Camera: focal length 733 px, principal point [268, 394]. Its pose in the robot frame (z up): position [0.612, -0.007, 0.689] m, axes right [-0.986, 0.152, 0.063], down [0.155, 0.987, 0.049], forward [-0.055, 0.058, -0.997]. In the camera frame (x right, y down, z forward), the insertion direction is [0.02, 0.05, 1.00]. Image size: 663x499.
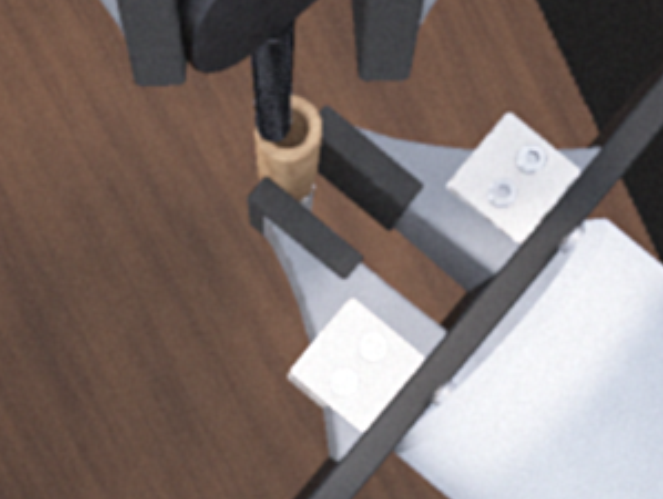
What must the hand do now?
Move the grasped object 2 mm right. Then slide it straight in.
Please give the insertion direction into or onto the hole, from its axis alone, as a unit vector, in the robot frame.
[-0.07, 0.11, -0.99]
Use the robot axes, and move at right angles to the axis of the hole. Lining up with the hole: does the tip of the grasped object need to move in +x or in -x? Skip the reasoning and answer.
-x
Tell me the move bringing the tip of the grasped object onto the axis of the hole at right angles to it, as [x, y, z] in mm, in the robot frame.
[-2.4, 0.5, 0.2]
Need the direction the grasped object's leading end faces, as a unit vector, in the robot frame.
[-0.06, 0.10, -0.99]
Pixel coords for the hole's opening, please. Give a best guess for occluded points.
[288, 127]
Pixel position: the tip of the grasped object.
[273, 126]
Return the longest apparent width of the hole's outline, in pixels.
42
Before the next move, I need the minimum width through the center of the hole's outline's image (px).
41
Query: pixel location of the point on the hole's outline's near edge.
[288, 147]
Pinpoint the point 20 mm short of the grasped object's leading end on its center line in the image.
[272, 68]
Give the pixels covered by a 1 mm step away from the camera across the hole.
5.9
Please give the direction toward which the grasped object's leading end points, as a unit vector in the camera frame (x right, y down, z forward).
[0.01, 0.04, 1.00]
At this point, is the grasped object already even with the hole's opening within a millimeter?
yes
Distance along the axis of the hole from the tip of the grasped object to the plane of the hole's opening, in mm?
0 mm
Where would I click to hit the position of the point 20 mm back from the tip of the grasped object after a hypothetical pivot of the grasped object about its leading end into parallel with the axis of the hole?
[271, 66]
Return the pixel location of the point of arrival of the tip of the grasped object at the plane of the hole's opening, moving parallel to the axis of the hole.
[273, 126]
